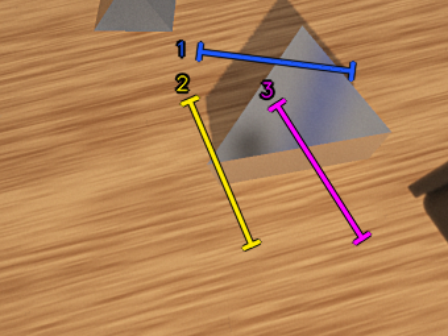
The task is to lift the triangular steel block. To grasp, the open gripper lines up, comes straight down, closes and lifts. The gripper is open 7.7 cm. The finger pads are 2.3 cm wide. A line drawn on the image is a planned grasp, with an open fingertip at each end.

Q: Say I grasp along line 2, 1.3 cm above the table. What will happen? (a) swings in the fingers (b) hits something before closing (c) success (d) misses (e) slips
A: e
